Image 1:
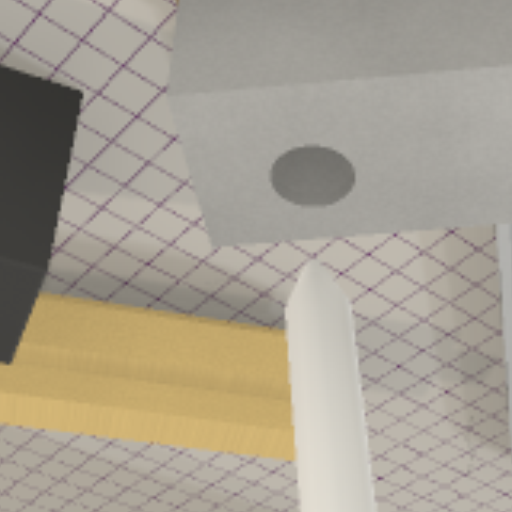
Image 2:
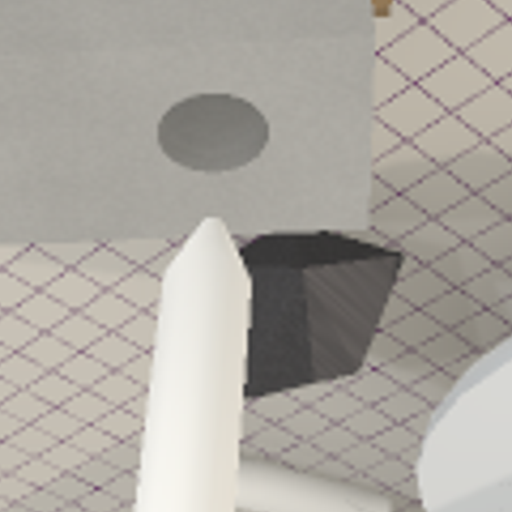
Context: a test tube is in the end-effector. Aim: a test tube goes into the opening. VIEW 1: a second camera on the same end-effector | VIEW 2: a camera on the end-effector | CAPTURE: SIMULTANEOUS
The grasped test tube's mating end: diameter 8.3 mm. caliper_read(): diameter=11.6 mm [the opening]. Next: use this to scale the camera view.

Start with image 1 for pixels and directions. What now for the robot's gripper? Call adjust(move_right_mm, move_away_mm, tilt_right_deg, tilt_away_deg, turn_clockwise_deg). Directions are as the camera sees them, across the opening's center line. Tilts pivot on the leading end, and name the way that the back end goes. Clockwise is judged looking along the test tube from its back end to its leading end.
adjust(-0.2, -1.8, -5, 0, 0)
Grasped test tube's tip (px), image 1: (313, 264)
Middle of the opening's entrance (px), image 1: (312, 177)
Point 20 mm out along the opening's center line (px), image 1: (311, 290)
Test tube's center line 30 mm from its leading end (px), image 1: (333, 464)
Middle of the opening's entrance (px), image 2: (213, 134)
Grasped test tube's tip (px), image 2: (213, 223)
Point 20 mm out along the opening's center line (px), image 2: (214, 284)
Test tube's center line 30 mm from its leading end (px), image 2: (186, 488)
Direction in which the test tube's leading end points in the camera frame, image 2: [0.10, -0.78, 0.62]
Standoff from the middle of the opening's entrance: 14.0 mm
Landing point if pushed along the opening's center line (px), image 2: (212, 121)
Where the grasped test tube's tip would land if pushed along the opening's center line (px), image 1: (314, 187)
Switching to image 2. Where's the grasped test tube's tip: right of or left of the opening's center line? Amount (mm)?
Left, 0.1 mm
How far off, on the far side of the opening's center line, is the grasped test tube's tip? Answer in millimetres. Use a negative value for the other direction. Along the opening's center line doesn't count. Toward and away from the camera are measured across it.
-1.9
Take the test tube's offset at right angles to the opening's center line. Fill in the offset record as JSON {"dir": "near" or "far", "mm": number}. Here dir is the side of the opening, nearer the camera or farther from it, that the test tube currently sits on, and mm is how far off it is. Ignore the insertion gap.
{"dir": "near", "mm": 1.9}
